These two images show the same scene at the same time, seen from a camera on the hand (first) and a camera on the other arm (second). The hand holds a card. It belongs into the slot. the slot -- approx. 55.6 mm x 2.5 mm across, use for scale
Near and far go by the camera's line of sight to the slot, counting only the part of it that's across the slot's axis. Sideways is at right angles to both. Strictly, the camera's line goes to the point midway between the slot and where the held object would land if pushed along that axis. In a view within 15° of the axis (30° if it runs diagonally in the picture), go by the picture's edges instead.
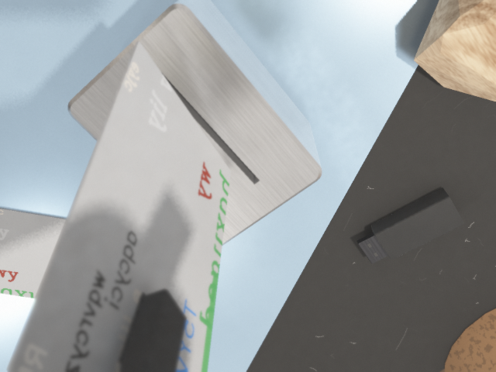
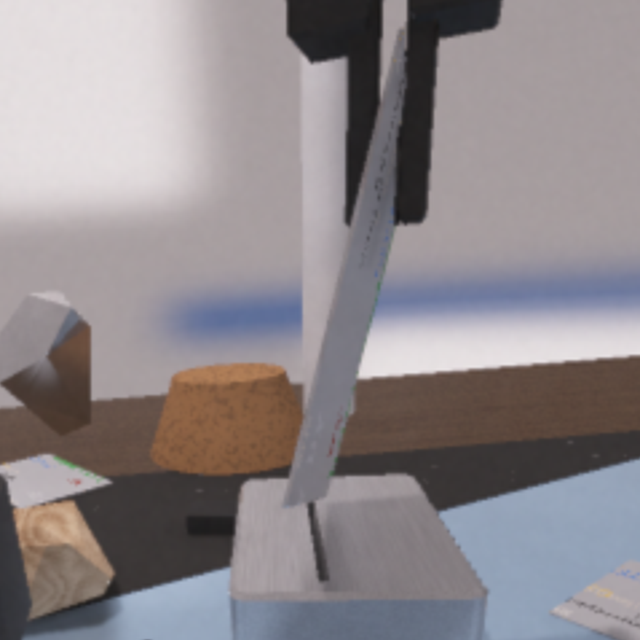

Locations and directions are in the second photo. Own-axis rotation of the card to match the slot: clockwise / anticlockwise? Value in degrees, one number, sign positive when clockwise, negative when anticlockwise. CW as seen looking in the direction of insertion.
-16
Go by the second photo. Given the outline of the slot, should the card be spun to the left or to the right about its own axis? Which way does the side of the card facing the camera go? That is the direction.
right
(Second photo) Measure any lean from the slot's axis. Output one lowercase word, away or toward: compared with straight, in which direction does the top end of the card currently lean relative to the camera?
away
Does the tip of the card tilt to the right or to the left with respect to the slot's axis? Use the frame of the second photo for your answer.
left
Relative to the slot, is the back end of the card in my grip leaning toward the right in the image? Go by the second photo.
Yes
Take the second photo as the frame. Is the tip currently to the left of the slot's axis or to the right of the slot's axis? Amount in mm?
left, 1.7 mm
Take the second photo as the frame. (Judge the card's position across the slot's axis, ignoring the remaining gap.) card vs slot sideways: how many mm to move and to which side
1.7 mm, right
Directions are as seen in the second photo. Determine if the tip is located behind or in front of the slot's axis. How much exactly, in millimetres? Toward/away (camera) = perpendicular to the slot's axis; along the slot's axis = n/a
in front, 7.3 mm
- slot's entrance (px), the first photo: (203, 124)
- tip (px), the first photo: (189, 114)
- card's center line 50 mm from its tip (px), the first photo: (158, 254)
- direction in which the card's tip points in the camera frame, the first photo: [0.06, -0.75, 0.65]
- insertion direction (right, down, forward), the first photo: [0.03, -0.47, 0.88]
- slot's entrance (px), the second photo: (315, 528)
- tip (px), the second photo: (308, 501)
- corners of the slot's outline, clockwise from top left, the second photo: (304, 491), (313, 490), (330, 581), (318, 581)
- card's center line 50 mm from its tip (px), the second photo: (362, 285)
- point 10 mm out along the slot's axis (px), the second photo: (315, 491)
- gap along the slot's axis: 10.2 mm
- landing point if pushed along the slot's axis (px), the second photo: (308, 540)
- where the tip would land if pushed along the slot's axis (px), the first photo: (194, 103)
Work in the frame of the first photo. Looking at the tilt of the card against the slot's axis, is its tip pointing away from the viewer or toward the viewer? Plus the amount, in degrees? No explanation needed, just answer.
toward, 21 deg
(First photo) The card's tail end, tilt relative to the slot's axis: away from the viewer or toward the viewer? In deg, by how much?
away, 21 deg
